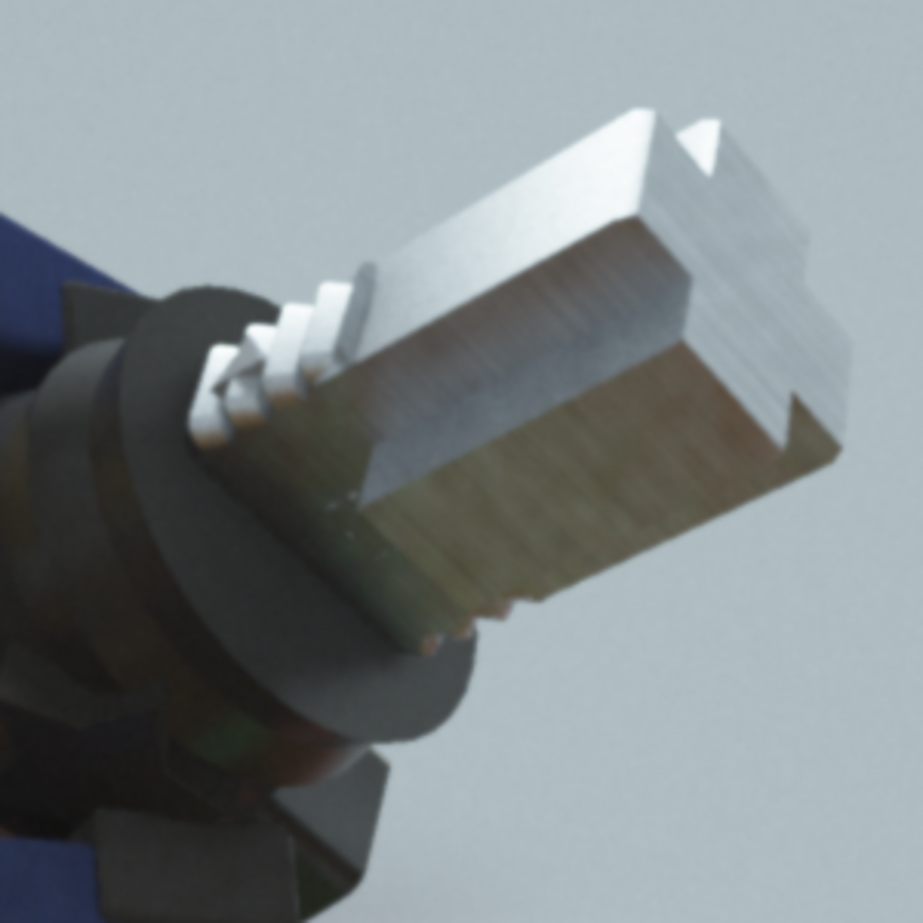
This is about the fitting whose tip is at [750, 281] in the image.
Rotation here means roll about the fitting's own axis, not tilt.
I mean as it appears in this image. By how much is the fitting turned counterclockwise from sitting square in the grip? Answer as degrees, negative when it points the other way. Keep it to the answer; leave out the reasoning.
-24

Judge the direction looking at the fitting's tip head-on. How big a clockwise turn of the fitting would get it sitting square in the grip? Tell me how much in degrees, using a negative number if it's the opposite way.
-24
